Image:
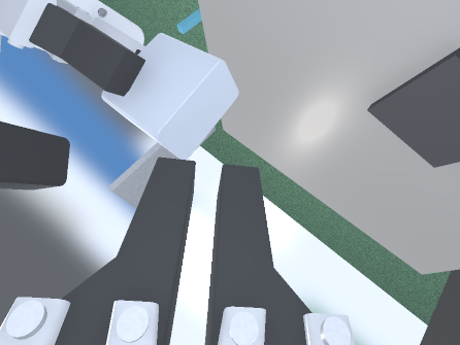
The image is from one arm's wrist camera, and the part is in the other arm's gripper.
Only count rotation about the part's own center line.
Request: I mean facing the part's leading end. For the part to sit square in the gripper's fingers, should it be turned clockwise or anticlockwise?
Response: anticlockwise
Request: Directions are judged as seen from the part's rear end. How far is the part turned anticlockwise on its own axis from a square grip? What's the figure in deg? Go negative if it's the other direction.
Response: 20
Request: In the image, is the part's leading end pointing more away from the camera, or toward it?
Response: toward
